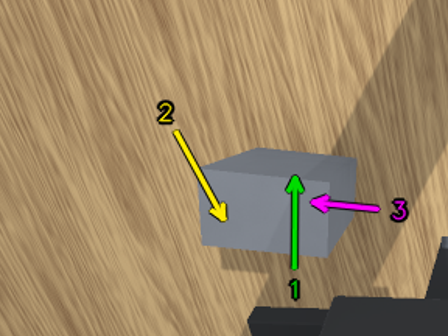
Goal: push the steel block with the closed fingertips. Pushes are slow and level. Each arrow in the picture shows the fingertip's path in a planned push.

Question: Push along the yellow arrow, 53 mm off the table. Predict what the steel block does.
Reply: It slides, and turns counterclockwise by about 15° (seen from above).
